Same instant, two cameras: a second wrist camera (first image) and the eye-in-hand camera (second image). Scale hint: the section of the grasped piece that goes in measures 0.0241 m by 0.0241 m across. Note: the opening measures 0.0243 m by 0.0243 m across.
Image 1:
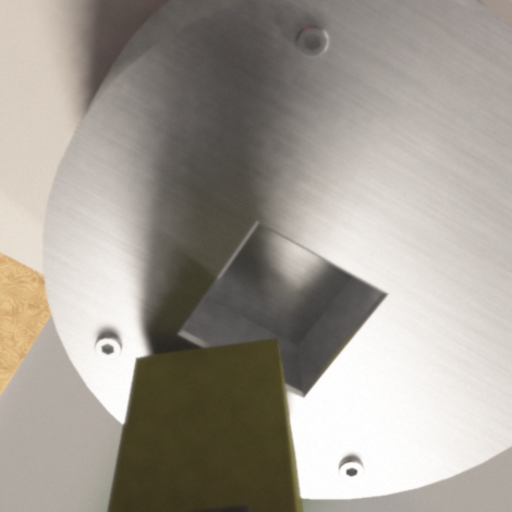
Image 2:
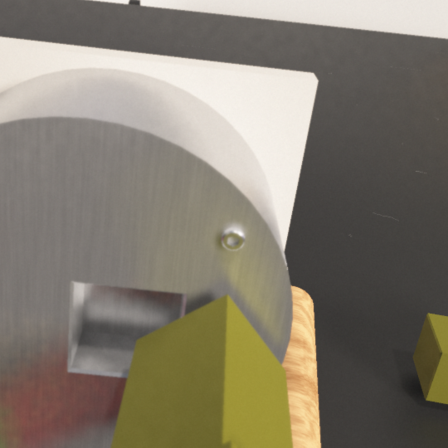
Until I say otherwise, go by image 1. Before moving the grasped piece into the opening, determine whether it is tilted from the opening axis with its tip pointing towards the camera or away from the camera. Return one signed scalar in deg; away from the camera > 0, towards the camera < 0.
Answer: 2
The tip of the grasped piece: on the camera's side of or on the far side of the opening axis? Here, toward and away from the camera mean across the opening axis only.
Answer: far side
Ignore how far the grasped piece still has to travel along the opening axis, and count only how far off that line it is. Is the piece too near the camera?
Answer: No
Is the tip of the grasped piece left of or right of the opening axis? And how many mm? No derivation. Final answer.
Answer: left, 10.9 mm
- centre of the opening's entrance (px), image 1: [281, 314]
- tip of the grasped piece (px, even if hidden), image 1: [217, 404]
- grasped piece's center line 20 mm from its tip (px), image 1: [216, 495]
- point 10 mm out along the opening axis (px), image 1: [284, 352]
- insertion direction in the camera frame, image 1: [0.03, -0.35, 0.93]
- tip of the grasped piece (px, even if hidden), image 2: [211, 353]
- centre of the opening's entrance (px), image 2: [125, 334]
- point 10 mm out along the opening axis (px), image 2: [118, 366]
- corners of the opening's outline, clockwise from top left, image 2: [73, 284], [183, 295], [173, 380], [70, 369]
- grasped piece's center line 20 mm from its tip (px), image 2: [206, 426]
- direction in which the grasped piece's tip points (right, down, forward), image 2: [0.07, -0.38, 0.92]
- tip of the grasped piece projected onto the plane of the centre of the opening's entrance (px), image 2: [211, 344]
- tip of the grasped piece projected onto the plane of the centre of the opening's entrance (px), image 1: [218, 393]
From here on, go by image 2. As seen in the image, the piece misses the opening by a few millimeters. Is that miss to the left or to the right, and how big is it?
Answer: To the right, 19.8 mm
